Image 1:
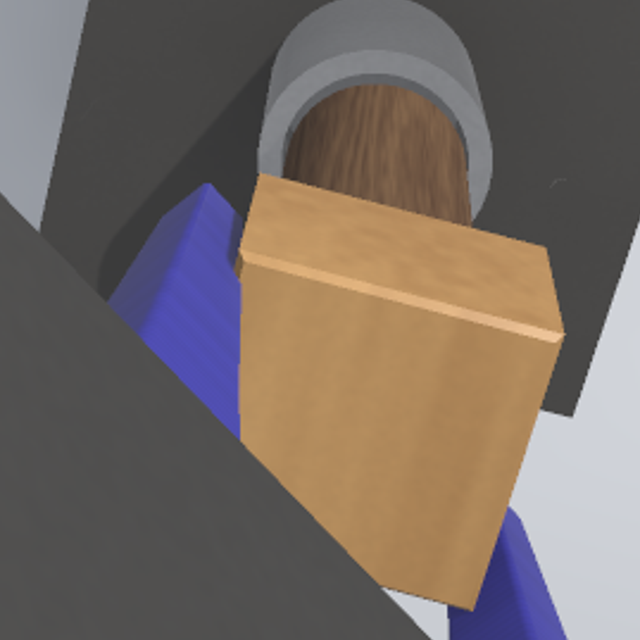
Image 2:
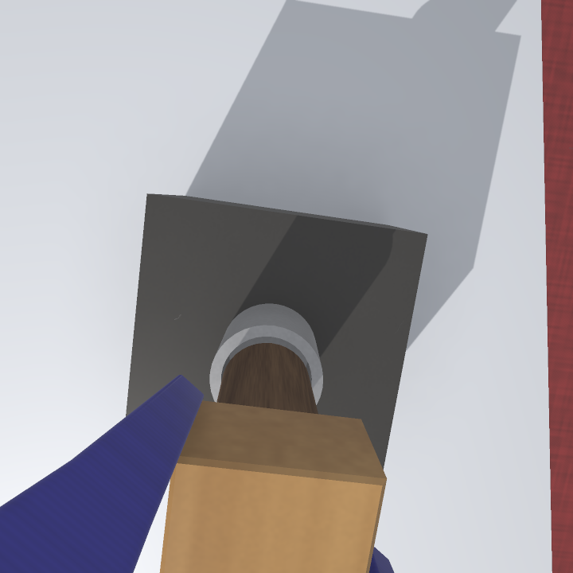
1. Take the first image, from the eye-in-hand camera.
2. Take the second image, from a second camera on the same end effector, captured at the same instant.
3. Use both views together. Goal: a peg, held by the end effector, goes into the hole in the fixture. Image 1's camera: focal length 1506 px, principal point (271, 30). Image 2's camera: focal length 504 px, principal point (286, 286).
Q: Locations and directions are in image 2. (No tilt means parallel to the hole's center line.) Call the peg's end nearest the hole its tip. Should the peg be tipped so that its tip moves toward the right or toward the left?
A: Its tip should move toward the right.
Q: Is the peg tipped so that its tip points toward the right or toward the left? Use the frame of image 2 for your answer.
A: Its tip points toward the left.
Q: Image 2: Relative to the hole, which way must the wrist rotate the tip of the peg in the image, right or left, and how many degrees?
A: Right, 2 degrees
